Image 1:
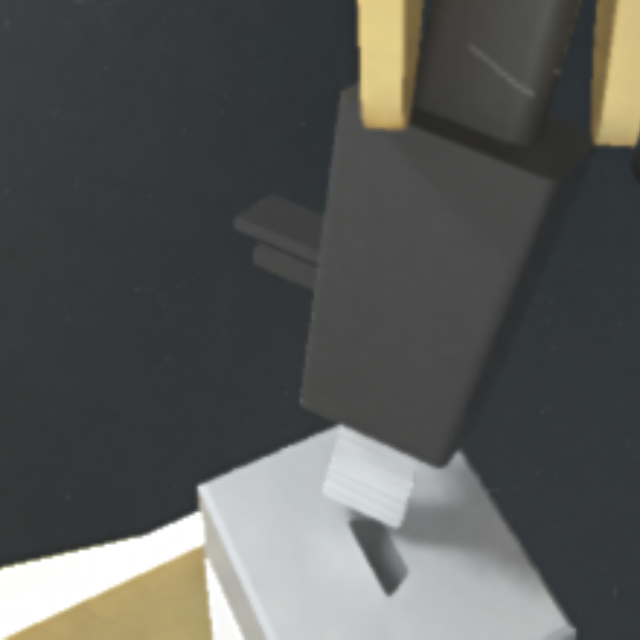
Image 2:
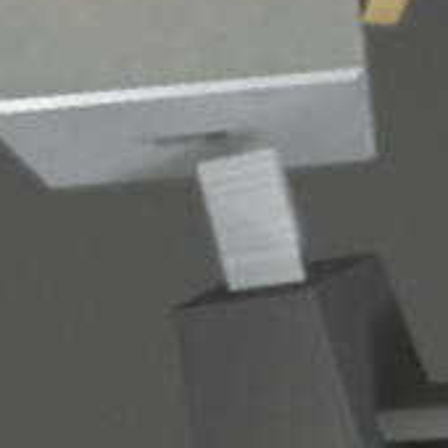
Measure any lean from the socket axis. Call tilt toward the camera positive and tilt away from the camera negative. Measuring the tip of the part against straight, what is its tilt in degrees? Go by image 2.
+19.0°

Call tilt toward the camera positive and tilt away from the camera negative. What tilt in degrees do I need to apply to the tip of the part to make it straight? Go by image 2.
-19.0°

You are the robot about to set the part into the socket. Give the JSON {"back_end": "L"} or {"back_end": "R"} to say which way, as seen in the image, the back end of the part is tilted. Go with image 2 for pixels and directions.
{"back_end": "R"}

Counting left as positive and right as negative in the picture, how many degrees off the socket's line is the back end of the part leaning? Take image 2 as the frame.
-12.9°

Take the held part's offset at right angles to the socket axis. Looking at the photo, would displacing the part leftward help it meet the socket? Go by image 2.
Yes

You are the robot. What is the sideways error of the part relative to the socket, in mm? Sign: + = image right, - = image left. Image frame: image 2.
+2.7 mm
